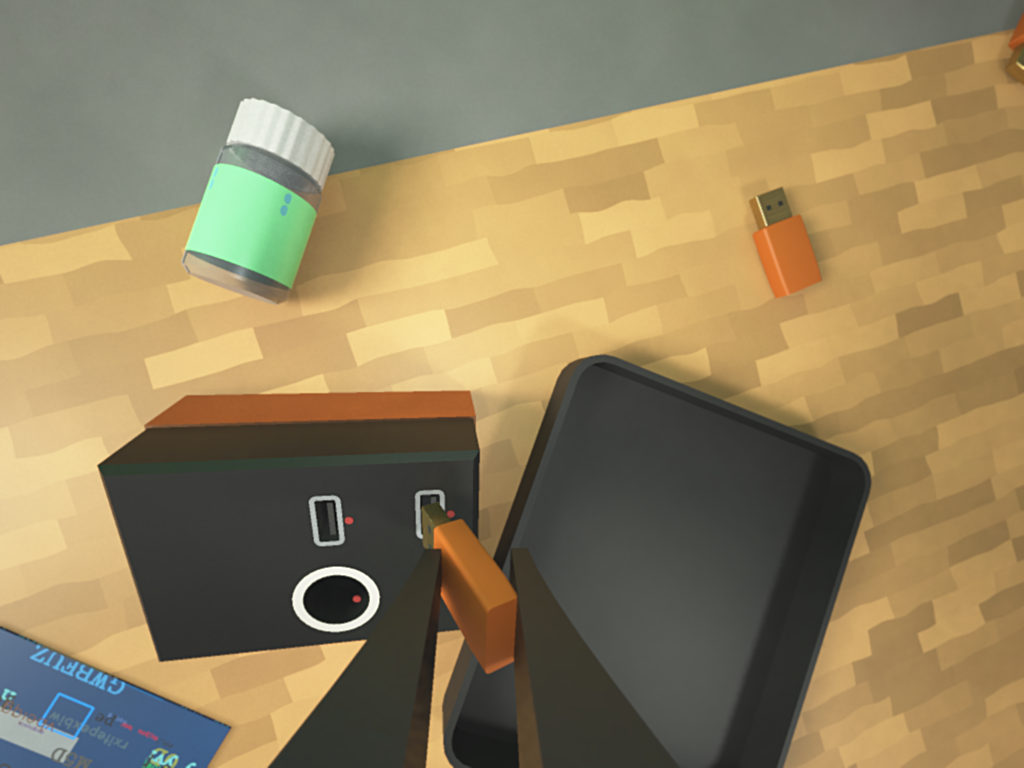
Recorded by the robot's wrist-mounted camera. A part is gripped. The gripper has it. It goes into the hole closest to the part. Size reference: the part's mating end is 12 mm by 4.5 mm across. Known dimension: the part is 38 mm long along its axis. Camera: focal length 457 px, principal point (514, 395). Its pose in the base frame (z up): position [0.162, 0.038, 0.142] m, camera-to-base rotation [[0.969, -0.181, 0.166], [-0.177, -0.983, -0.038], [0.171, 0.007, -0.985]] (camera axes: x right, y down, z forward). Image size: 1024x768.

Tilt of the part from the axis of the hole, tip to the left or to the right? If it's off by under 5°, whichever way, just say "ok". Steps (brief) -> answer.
Tip at (430, 523)
30 mm back along its center line: (482, 605)
If it were straight, that would be at (429, 616)
The difference has a component of 53.5 px to the right
At about 5.06 px/mm, that's 53.5 / 5.06 = 10.6 mm
Its rear end leans asin(10.6 / 30) = 21° that way, so its tip points to the left
=> left
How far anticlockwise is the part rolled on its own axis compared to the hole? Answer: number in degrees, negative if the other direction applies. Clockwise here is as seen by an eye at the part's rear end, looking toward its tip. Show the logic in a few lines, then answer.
Across its tip, its midline runs from (421, 525) to (438, 520)
Matched to the hole, that would run from (421, 525) to (438, 520)
So it's rolled about 0°
=> 0
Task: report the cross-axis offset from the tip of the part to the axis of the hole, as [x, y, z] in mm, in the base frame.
[0.0, 0.0, 0.0]
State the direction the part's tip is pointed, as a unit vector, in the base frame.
[-0.29, 0.38, -0.88]
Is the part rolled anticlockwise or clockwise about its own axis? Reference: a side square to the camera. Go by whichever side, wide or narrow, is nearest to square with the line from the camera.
clockwise
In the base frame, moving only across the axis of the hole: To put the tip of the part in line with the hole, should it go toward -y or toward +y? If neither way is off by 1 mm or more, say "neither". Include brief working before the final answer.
Move to the right ≈ 0.0 mm, along [0.98, -0.19, -0.01]
Move further from the camera ≈ -0.1 mm, along [-0.18, -0.92, -0.35]
y: 0.0 × -0.19 + -0.1 × -0.92 = 0.1 mm
=> neither
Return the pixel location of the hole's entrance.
(430, 514)
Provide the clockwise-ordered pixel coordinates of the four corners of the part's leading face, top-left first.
(421, 505), (438, 501), (438, 539), (422, 545)
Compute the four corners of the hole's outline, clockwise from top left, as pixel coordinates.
(419, 494), (439, 493), (440, 533), (421, 535)
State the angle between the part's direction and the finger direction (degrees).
26°
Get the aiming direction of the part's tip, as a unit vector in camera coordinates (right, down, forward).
[-0.50, -0.33, 0.80]
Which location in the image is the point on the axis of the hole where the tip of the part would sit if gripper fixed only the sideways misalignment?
(430, 523)
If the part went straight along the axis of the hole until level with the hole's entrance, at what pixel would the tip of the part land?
(430, 514)
